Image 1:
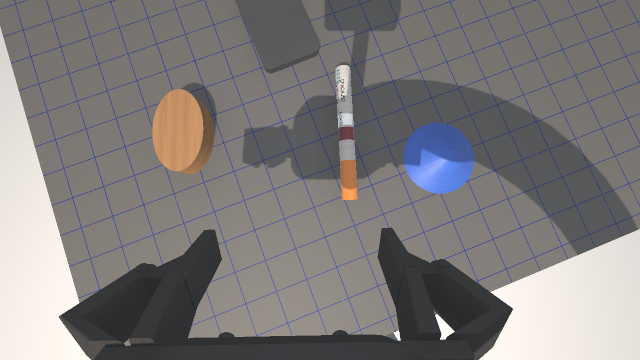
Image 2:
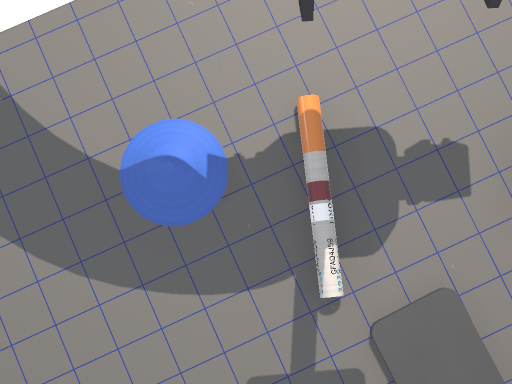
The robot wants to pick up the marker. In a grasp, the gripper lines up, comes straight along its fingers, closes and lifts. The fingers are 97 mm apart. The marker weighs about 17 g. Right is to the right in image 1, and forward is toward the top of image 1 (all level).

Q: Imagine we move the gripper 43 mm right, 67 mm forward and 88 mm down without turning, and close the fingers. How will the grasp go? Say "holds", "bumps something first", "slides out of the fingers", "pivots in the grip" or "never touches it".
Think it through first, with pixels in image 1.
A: Open fingertips: (300, 160) and (395, 160)
Their height above the table: 13 mm
Way in: clear.
The fingers overlap it by 10 mm from their tips.
Width at the pads: 15 mm
Once gripped, the pads press on it head-on.
Weight: about 17 g
Center of mass: (346, 133)
The pads can hold that.
Answer: holds

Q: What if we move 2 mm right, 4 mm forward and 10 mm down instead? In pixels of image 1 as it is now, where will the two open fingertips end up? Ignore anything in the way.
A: (228, 236) and (378, 234)

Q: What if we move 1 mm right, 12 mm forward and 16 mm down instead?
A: (230, 222) and (373, 221)

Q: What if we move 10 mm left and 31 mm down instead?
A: (222, 237) and (354, 235)

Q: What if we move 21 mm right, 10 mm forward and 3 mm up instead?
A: (252, 229) and (415, 227)
